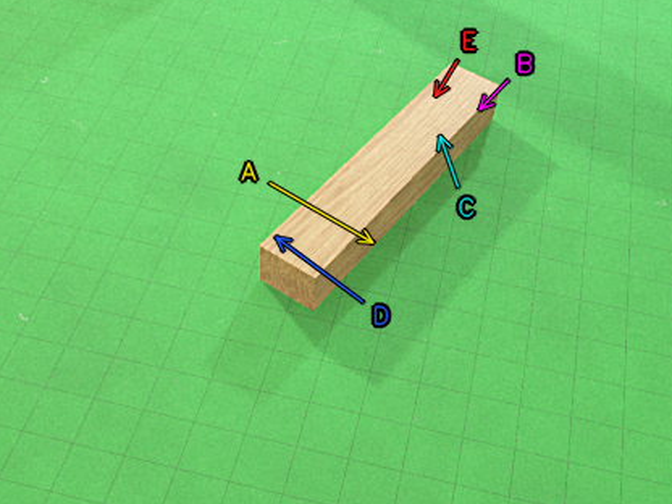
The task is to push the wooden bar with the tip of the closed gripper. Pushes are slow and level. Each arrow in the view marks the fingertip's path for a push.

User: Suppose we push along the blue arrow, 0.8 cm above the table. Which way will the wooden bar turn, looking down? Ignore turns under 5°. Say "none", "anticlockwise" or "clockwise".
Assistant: clockwise

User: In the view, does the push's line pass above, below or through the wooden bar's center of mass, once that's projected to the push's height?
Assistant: Below it

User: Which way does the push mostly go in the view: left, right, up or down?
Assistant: left

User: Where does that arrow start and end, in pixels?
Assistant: From (362, 301) to (276, 237)
